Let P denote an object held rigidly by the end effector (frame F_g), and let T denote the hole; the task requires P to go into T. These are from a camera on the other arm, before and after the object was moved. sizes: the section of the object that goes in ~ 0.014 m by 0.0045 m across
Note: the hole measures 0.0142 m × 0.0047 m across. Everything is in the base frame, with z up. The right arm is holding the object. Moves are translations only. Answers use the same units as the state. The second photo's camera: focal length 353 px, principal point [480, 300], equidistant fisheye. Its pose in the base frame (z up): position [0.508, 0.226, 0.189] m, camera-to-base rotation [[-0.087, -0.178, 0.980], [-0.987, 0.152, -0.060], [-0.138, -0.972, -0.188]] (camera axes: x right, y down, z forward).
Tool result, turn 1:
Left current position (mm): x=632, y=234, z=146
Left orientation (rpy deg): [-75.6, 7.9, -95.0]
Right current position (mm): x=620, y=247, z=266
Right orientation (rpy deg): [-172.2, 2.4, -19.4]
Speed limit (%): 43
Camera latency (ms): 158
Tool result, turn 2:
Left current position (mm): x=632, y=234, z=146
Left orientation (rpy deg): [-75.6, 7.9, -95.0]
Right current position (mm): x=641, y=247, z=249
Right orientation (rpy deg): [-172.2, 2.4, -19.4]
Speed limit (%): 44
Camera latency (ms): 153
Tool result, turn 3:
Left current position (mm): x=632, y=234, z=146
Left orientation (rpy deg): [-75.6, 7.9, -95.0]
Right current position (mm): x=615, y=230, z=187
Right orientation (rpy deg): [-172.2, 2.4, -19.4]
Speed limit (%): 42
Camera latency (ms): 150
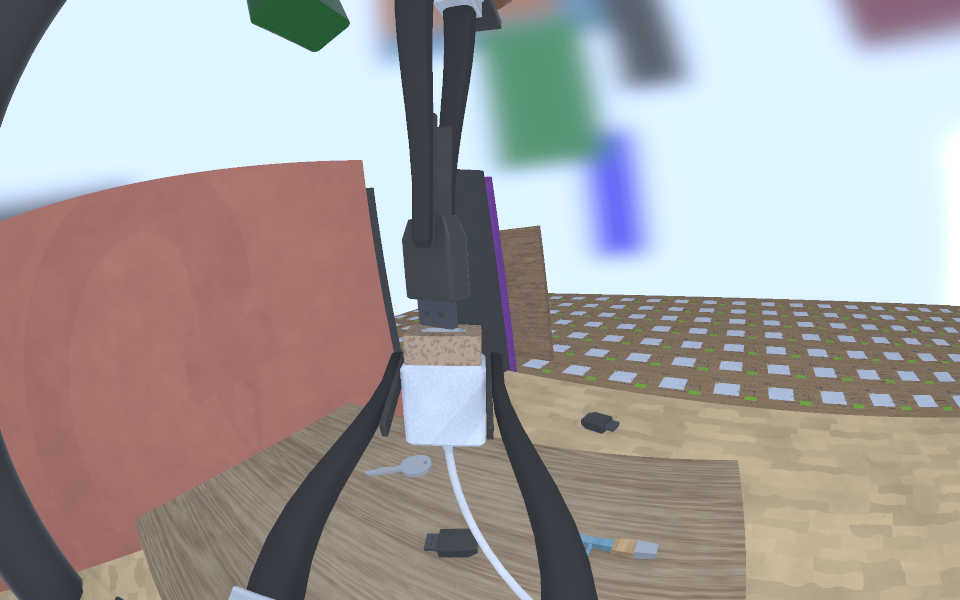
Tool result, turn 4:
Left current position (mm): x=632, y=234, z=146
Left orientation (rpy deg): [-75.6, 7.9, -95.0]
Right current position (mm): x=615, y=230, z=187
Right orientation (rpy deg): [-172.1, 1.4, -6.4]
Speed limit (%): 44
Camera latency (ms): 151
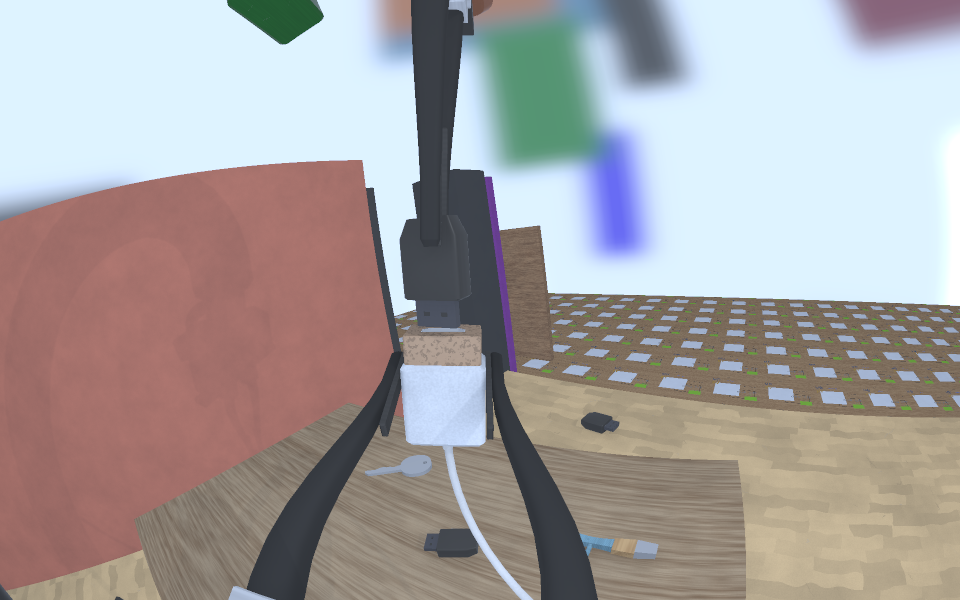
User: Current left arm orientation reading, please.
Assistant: [-75.6, 7.9, -95.0]
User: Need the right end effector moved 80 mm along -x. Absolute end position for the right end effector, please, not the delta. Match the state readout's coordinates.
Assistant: x=535, y=230, z=187
